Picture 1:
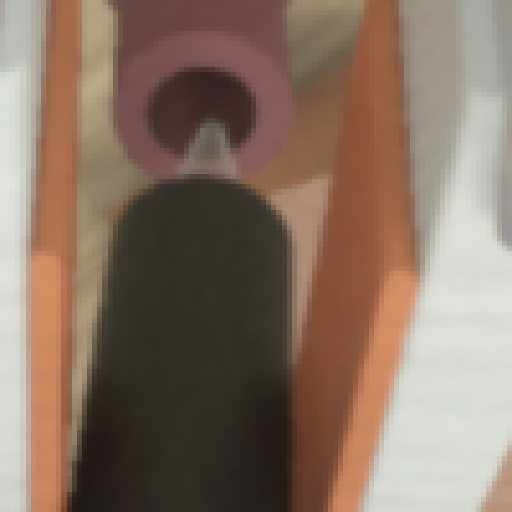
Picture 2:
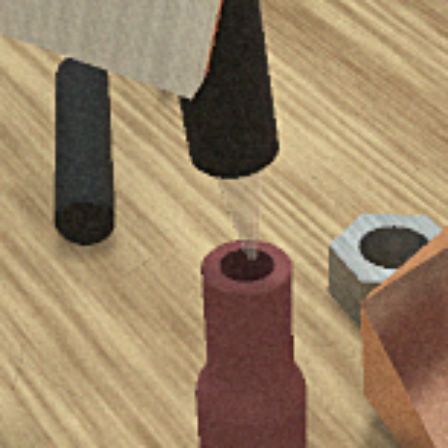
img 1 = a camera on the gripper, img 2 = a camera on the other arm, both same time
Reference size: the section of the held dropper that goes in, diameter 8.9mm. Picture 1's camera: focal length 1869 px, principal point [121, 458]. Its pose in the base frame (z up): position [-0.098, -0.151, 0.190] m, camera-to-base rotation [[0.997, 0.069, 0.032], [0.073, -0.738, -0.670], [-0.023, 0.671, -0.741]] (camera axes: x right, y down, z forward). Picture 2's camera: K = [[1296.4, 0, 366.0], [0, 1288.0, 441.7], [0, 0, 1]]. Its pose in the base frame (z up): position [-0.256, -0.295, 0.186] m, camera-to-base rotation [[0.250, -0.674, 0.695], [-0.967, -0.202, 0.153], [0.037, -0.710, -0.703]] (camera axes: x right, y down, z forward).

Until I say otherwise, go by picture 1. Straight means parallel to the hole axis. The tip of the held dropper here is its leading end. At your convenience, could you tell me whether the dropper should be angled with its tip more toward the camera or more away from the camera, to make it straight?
Toward
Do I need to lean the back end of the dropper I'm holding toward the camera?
No.
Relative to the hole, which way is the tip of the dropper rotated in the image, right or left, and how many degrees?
Right, 3 degrees
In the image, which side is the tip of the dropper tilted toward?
Right
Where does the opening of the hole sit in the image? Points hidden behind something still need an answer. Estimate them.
[201, 114]
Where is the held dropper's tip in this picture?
[212, 130]
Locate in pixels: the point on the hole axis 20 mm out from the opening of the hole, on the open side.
[204, 253]
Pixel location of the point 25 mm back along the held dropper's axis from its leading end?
[198, 285]
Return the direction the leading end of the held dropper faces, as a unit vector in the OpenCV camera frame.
[0.08, -0.60, 0.80]
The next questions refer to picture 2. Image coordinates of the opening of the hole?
[247, 264]
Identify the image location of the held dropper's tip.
[252, 256]
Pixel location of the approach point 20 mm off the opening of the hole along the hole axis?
[243, 163]
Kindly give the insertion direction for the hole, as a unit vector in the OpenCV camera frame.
[-0.04, 0.71, 0.70]
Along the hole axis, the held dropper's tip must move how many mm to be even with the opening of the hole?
1.4 mm
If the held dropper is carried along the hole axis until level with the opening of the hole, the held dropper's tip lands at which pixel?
[252, 262]
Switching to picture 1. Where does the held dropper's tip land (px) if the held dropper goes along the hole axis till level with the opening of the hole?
[211, 121]
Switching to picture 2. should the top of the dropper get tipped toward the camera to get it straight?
no
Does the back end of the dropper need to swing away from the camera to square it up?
Yes
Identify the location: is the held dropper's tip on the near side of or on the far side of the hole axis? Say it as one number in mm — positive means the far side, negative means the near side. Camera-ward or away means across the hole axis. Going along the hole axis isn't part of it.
0.6
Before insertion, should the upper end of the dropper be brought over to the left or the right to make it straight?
right
